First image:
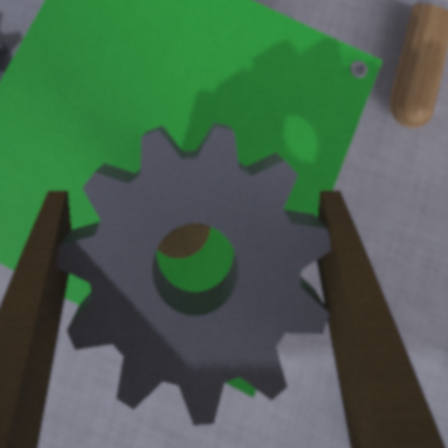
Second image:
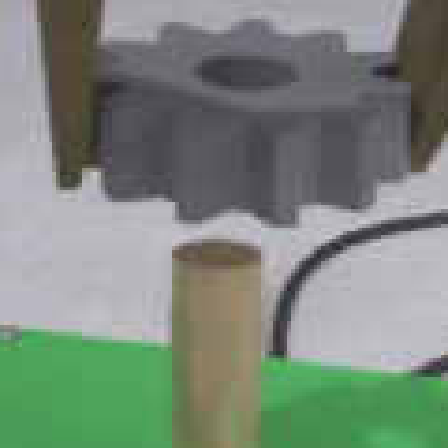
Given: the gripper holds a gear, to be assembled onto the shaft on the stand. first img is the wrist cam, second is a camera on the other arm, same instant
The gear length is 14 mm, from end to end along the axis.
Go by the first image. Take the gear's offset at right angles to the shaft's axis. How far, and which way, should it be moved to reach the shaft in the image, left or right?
3.1 mm left
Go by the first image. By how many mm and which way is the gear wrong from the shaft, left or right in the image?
3.1 mm right
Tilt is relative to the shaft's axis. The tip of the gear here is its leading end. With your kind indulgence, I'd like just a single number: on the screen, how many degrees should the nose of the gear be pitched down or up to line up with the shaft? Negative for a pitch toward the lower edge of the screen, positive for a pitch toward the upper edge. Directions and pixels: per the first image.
-6°
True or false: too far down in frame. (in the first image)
True
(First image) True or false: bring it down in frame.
False
